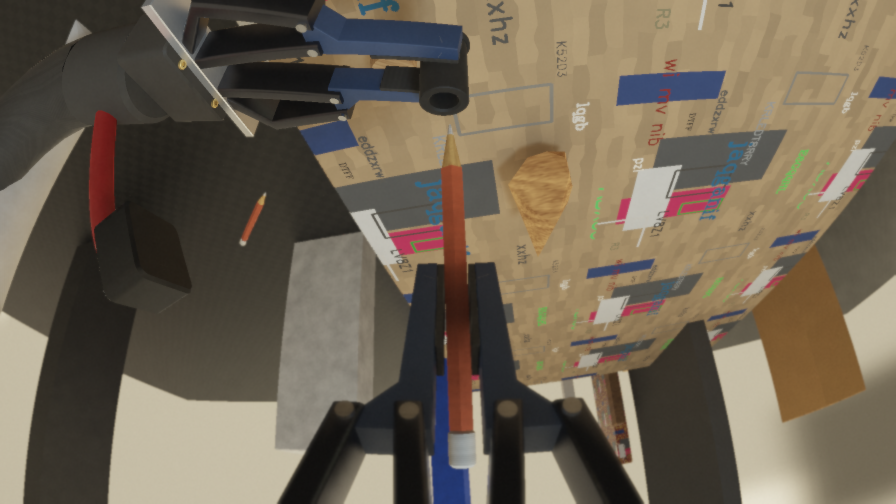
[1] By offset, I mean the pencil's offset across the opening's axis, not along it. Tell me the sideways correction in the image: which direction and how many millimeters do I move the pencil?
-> Left, 2.1 mm
